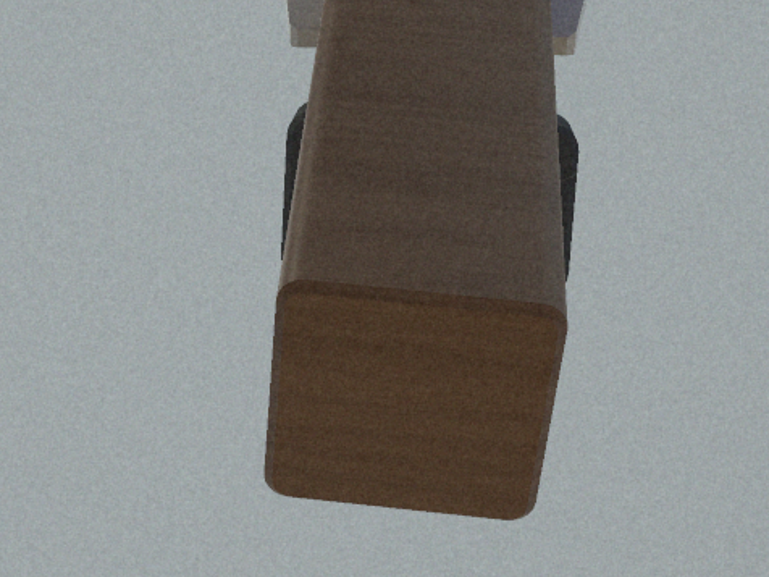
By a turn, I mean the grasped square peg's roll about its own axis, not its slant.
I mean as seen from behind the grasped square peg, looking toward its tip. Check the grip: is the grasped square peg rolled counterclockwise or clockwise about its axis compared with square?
Counterclockwise

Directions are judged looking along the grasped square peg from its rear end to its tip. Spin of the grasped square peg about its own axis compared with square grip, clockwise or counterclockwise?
Counterclockwise

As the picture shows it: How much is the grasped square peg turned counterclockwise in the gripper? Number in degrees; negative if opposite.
-4
